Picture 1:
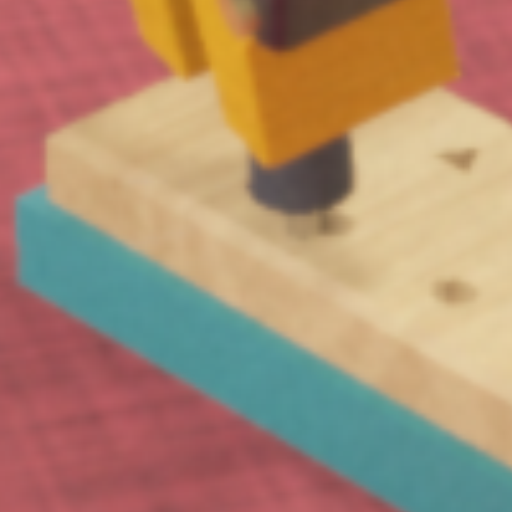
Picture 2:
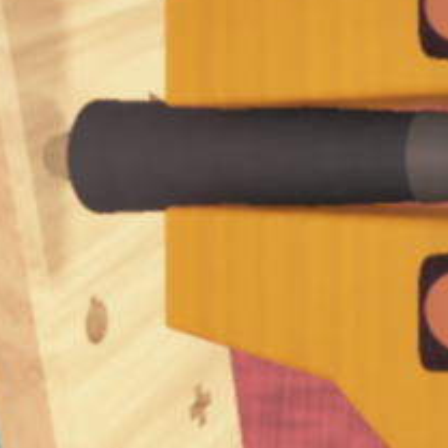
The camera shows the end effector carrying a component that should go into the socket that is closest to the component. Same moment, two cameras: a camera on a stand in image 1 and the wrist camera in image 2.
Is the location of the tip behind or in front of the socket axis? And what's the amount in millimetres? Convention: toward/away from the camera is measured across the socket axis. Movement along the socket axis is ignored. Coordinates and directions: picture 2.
2.8 mm in front

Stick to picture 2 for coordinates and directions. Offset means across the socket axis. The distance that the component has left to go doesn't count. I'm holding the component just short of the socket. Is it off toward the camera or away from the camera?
It's off toward the camera.

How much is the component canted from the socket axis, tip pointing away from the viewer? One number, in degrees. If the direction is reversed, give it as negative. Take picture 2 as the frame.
3.0

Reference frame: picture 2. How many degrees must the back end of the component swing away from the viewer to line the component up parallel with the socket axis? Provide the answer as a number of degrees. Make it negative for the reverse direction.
3.0
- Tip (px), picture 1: (304, 228)
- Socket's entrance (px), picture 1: (331, 223)
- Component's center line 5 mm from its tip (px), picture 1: (302, 183)
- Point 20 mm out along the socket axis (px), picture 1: (332, 36)
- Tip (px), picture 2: (55, 156)
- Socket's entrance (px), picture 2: (70, 156)
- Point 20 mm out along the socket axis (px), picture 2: (282, 156)
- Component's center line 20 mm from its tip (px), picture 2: (264, 156)
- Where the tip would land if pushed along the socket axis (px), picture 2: (53, 156)
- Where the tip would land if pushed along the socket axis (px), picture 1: (304, 230)

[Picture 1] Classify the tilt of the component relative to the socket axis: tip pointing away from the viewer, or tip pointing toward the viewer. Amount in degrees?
1.4 degrees away
